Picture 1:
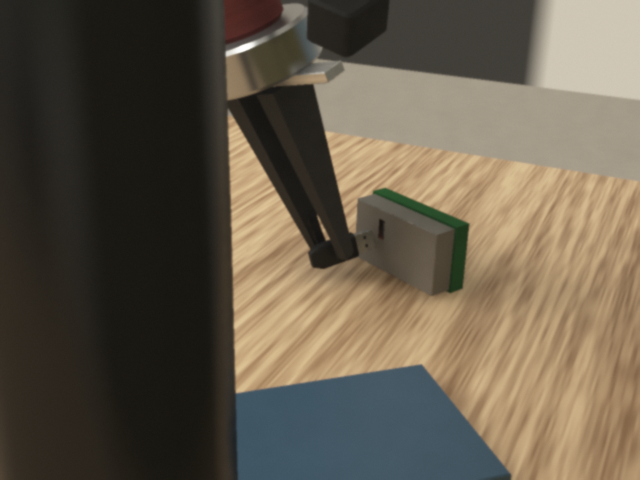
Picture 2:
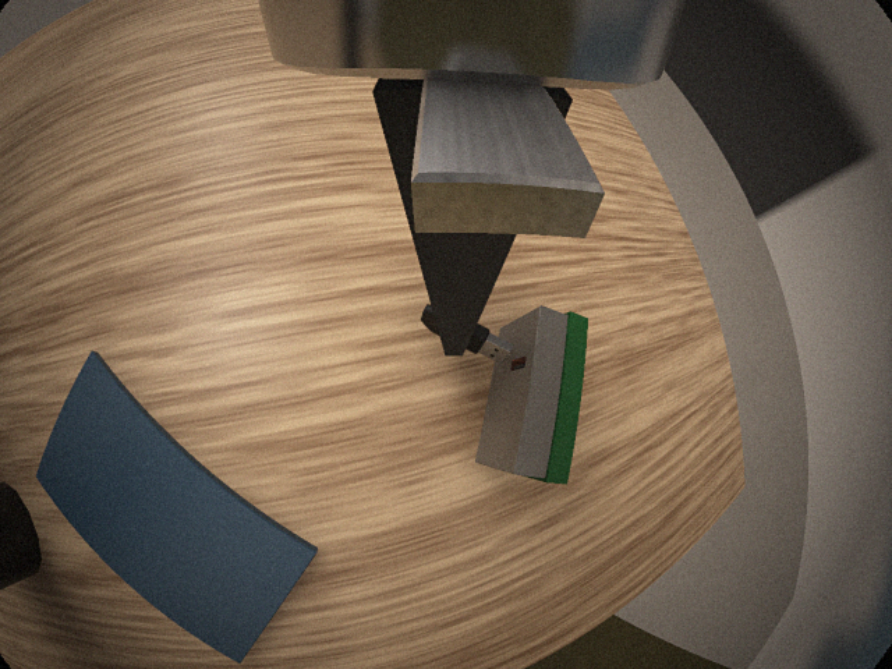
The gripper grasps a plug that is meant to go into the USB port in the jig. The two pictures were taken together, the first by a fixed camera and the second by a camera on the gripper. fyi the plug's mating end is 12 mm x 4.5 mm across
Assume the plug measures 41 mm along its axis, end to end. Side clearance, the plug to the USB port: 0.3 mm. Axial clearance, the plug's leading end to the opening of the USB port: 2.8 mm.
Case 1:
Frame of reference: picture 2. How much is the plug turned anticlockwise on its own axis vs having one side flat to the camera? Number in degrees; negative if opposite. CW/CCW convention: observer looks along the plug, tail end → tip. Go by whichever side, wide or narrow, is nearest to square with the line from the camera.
34

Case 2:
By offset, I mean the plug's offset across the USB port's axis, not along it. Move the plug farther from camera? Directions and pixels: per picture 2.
No

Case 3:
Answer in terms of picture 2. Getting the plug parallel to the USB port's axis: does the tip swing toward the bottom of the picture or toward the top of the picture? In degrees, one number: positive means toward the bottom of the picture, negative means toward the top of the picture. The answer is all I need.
-11

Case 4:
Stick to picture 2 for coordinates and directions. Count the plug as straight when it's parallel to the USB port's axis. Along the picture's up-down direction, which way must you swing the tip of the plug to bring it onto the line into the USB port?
Upward

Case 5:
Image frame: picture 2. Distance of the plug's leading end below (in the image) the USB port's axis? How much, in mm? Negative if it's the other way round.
-2.4

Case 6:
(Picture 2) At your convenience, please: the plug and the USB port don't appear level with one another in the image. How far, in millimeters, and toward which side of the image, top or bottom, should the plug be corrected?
Toward the bottom, 2.4 mm

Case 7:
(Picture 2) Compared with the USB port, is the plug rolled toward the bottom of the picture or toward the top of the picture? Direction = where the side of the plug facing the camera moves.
Up

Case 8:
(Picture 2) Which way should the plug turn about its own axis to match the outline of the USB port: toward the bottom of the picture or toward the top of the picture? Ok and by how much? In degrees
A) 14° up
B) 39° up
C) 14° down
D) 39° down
C

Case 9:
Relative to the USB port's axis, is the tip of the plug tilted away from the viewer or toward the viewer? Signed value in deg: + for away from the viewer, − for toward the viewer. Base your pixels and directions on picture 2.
-15

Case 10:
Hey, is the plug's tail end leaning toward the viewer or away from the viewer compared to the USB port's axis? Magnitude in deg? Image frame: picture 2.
Away, 15°
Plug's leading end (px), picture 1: (372, 238)
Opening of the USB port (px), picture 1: (381, 229)
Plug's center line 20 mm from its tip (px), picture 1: (343, 248)
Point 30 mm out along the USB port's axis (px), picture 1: (343, 240)
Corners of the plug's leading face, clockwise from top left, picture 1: (368, 228), (371, 229), (376, 247), (373, 246)
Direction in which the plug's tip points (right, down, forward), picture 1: [0.90, -0.32, 0.30]
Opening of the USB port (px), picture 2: (518, 363)
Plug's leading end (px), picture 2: (507, 354)
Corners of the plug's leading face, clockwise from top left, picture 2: (513, 344), (510, 352), (500, 364), (503, 356)
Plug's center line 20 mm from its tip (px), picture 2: (467, 334)
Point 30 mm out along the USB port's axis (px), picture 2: (453, 344)
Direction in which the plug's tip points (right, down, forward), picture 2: [0.89, 0.45, -0.05]
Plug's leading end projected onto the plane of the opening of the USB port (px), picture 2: (512, 356)
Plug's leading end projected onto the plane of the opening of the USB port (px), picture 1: (375, 236)

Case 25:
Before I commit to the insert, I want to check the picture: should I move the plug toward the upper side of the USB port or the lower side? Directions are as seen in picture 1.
Move it toward the upper side in the picture.

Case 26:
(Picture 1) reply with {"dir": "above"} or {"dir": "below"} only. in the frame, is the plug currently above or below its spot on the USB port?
{"dir": "below"}
